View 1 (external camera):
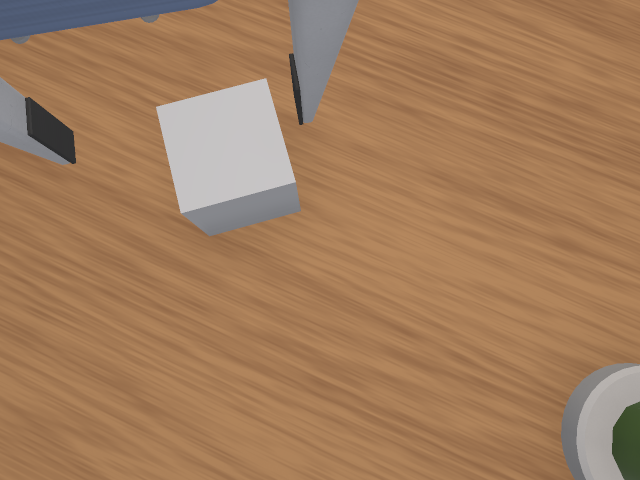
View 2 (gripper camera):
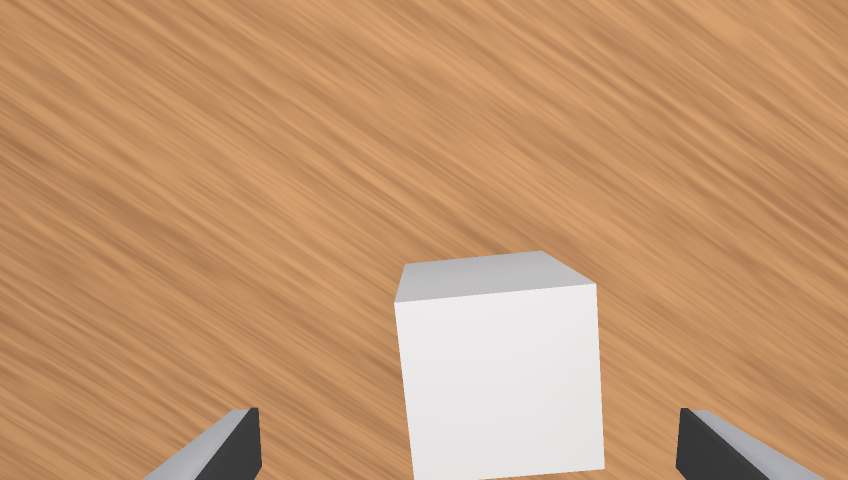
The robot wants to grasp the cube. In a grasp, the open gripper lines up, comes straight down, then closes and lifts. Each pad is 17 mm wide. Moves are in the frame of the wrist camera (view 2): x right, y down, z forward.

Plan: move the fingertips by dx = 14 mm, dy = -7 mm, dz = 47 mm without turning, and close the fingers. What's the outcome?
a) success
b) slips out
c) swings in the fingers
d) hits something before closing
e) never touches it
a
